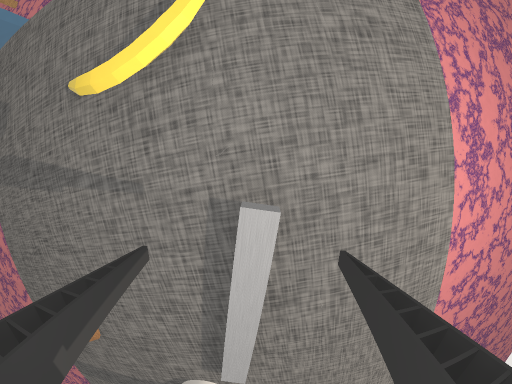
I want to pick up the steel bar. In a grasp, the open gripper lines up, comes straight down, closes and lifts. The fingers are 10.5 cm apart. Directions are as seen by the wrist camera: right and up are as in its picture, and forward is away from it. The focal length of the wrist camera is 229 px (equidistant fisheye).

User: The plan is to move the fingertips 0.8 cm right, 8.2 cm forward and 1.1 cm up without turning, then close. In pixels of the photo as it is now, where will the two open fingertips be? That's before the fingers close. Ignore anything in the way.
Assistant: (197, 218) and (315, 219)

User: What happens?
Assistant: It swings in the fingers, since they grip too far from its center of mass.
